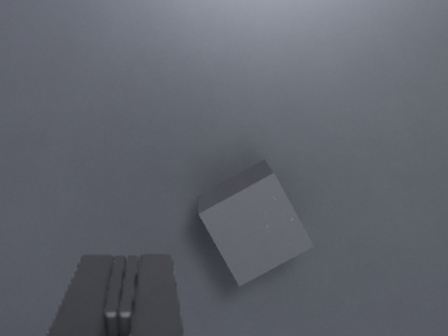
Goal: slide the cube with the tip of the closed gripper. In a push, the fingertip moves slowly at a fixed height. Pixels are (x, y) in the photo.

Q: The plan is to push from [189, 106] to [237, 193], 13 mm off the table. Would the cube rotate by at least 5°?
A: No
